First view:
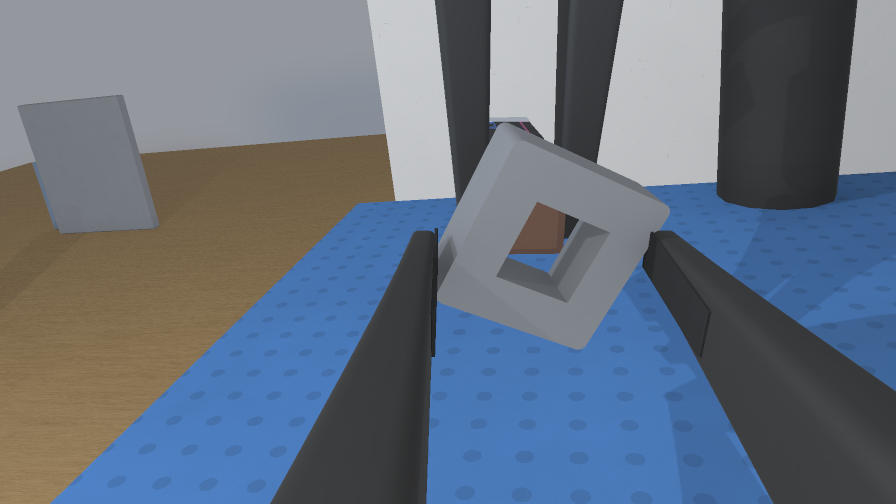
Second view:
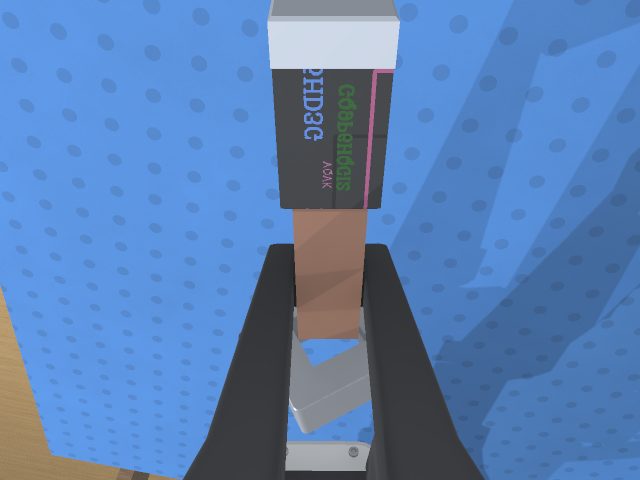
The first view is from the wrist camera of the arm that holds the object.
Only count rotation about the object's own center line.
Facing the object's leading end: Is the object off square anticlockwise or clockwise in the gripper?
Anticlockwise
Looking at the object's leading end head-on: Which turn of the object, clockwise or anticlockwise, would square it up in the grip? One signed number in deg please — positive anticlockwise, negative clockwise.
-25.8
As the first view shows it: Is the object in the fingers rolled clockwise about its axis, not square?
Yes
